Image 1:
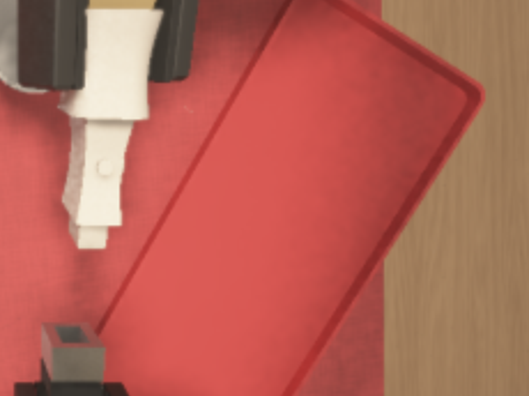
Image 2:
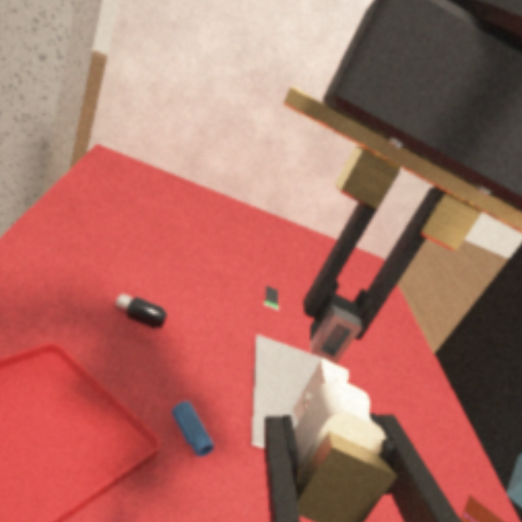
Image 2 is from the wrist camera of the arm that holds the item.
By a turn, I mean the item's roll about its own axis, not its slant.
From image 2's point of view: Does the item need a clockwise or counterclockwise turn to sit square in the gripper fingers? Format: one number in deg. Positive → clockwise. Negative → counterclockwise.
-26.6

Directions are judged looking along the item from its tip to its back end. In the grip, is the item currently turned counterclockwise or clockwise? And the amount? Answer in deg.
26.6 deg counterclockwise

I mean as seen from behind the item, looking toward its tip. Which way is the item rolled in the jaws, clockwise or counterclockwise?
Clockwise
